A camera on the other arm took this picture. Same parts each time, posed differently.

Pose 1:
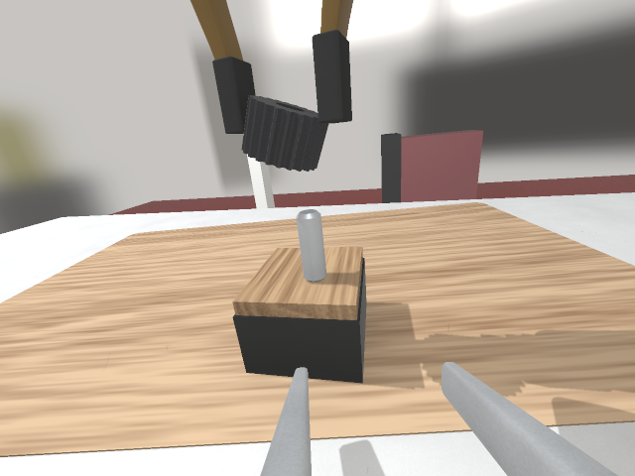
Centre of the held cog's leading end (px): (280,157)

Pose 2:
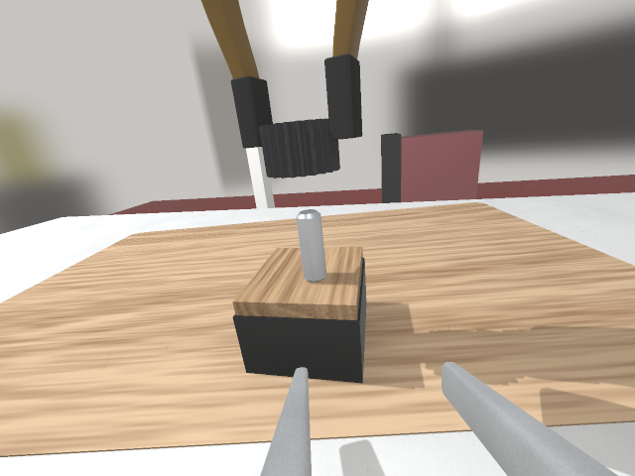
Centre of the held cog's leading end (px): (303,171)

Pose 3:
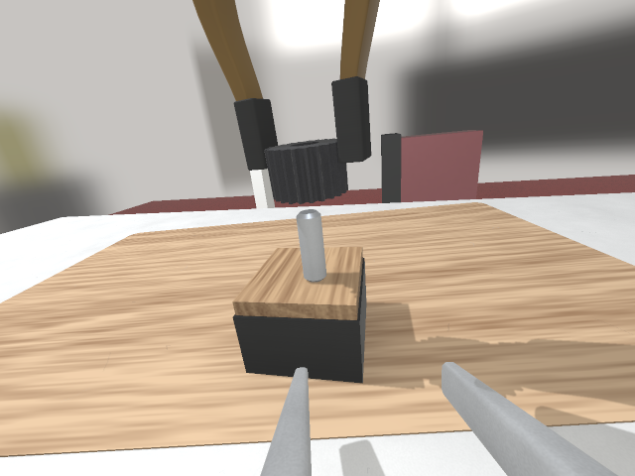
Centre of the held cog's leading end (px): (310,192)

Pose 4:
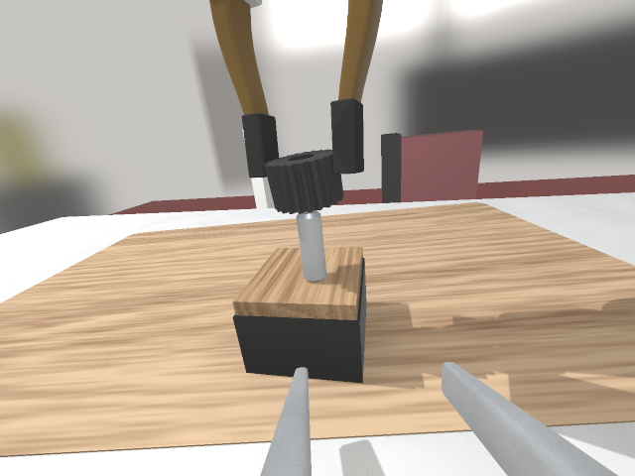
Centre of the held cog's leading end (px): (309,201)

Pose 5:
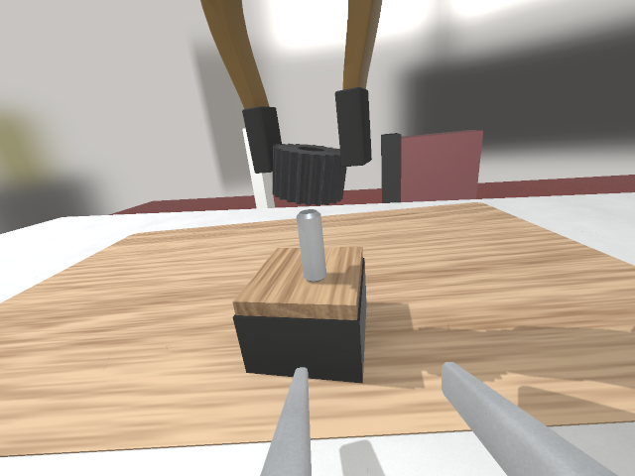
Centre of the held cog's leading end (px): (307,194)

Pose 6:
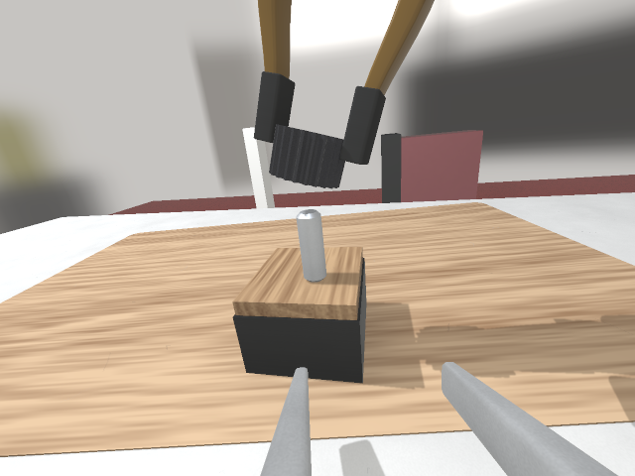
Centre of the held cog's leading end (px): (304,179)
